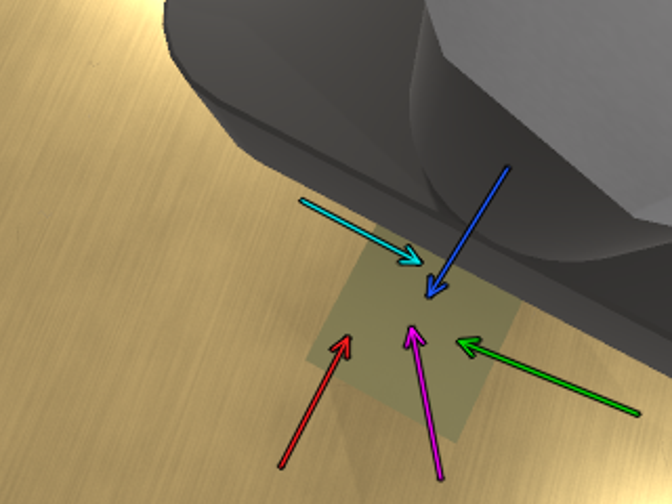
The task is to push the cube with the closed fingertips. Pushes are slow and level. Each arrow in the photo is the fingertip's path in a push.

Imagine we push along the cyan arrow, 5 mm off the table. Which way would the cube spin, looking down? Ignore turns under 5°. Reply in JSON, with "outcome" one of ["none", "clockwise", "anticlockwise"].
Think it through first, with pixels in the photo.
The push goes from (301, 200) to (419, 262).
In the photo, it goes mostly right.
The center of mass is at (412, 322).
The push's line passes above the center of mass.
Pushing right, above the center of mass, turns it clockwise.
Answer: {"outcome": "clockwise"}
